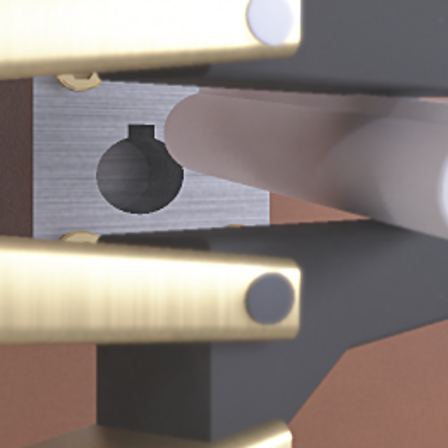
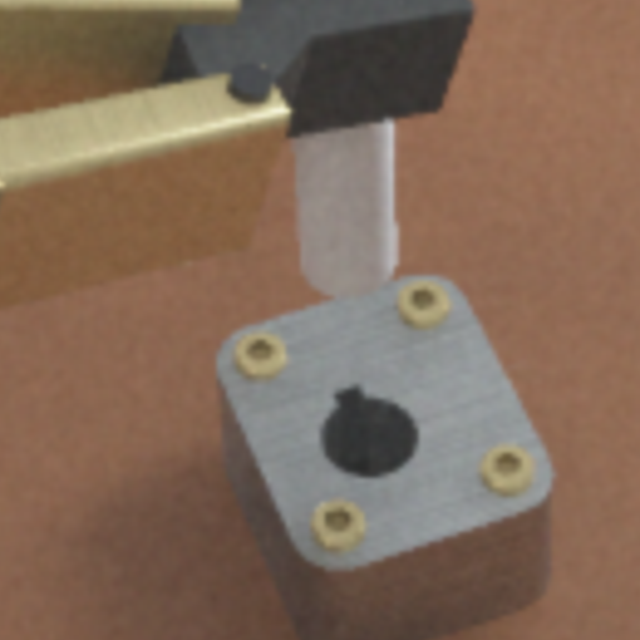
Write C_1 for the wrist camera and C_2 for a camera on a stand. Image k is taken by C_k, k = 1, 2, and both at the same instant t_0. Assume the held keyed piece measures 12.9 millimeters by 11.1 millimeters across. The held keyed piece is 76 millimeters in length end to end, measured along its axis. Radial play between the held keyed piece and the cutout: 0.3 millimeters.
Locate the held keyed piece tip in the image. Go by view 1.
(208, 132)

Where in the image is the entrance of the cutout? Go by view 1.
(141, 175)

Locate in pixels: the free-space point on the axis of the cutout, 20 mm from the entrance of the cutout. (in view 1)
(189, 176)

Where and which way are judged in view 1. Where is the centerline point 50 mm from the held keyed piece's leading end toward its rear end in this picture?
(369, 163)

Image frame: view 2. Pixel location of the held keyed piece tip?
(348, 259)

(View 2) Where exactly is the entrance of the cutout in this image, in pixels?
(369, 437)

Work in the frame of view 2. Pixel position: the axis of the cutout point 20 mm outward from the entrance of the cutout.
(365, 331)

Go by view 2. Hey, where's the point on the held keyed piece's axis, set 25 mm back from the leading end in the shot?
(342, 131)

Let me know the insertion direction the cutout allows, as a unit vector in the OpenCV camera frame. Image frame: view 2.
[0.04, 0.75, 0.66]

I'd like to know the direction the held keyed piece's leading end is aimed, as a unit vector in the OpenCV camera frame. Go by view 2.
[0.04, 0.69, 0.72]

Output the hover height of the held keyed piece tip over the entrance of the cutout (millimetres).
26 mm

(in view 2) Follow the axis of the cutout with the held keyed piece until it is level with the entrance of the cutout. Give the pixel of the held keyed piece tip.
(353, 398)

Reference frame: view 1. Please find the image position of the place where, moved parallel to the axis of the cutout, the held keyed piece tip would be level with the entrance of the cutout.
(143, 135)

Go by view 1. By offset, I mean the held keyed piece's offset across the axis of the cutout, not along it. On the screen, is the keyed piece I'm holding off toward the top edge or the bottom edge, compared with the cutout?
top

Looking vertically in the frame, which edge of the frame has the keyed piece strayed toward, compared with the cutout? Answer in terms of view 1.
The top edge

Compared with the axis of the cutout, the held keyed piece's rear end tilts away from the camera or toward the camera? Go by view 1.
toward

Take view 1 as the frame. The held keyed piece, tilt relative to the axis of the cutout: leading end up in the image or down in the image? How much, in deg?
up, 5°

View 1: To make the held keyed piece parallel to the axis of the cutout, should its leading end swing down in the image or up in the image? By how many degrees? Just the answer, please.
down, 5°
